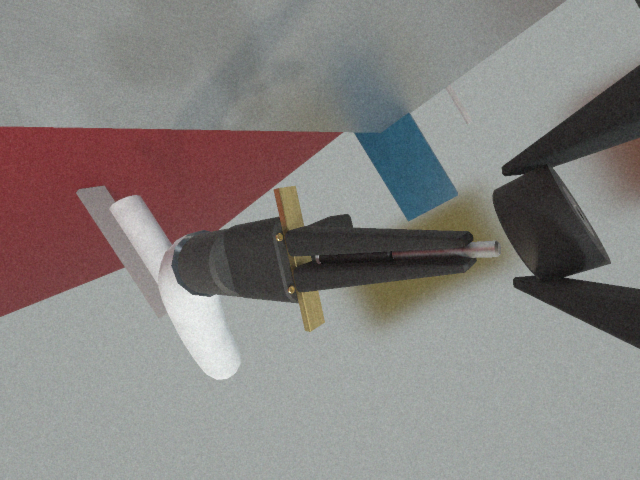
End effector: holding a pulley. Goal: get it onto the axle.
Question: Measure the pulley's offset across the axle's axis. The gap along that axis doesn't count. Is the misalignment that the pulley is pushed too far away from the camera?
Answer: No
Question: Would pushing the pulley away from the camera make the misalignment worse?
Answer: No
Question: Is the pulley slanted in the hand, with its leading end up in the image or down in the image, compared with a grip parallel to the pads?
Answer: Down
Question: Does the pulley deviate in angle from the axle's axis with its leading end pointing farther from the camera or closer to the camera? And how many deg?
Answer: Farther, 2 degrees
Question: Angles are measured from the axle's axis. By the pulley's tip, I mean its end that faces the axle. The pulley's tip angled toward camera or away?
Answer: away
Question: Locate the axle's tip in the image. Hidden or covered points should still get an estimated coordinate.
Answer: (499, 248)
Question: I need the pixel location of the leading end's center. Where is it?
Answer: (519, 234)
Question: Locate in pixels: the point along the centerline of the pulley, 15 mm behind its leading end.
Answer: (566, 215)
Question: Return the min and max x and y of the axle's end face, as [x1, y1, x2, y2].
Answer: [497, 242, 501, 254]
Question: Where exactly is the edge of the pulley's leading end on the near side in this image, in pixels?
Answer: (505, 234)
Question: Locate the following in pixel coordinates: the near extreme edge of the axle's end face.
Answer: (497, 248)
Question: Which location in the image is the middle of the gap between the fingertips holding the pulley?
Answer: (524, 225)
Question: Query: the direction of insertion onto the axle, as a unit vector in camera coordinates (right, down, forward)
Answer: [-0.72, 0.08, 0.69]
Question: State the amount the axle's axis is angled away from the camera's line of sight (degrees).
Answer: 77 degrees
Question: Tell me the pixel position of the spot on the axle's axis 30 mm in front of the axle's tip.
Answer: (602, 243)
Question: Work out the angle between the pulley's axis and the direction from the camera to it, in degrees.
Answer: 79 degrees
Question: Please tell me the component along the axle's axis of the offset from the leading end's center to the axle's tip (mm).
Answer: 7.8 mm
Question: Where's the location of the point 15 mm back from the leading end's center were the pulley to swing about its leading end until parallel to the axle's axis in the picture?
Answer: (571, 230)
